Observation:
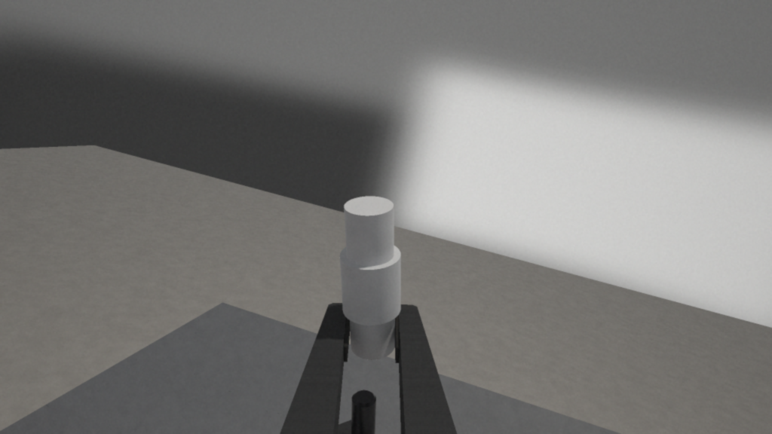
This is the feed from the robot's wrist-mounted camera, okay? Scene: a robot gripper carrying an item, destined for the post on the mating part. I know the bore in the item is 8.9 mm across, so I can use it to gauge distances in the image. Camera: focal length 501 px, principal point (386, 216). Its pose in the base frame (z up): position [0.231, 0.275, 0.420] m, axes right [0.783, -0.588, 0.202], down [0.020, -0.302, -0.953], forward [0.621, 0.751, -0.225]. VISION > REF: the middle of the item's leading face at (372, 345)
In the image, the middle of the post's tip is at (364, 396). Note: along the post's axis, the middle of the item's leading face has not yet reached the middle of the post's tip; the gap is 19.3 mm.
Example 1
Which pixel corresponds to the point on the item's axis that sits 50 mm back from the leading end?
(368, 205)
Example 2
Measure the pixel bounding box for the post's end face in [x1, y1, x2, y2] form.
[354, 390, 373, 403]
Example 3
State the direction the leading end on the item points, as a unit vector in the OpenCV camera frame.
[0.01, 0.91, 0.41]
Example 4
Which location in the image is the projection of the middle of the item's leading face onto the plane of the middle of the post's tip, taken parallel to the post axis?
(371, 393)
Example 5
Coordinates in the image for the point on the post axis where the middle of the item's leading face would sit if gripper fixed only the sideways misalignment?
(365, 348)
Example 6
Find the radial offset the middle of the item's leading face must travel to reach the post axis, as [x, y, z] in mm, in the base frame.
[-3.0, 0.0, -0.6]
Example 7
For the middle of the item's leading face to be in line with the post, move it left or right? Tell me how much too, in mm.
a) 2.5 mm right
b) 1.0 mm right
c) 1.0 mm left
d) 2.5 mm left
d
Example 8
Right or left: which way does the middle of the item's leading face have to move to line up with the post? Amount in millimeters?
Left, 2.5 mm
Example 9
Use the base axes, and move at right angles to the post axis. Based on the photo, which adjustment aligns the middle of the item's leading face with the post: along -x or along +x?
-x
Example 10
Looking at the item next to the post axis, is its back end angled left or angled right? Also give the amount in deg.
Left, 3 degrees
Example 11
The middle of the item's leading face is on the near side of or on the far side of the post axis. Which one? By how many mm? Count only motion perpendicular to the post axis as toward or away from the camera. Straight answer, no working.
Far side, 1.8 mm
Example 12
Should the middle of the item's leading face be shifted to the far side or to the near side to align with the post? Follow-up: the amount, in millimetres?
Near side, 1.8 mm
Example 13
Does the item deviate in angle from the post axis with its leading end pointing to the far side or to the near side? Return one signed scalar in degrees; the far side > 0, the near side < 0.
4
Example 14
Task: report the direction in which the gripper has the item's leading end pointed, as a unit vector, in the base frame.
[0.28, 0.03, -0.96]
